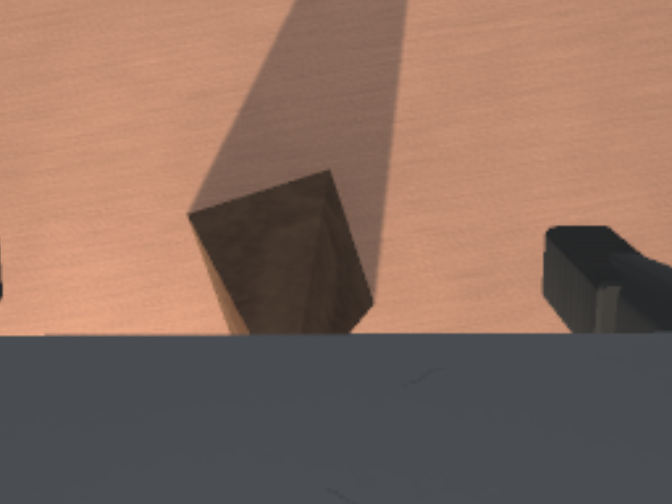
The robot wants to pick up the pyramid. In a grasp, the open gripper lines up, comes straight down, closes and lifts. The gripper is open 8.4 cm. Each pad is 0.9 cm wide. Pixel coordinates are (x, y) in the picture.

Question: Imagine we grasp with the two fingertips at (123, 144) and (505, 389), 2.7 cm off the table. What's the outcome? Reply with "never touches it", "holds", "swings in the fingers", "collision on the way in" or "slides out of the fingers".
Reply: slides out of the fingers
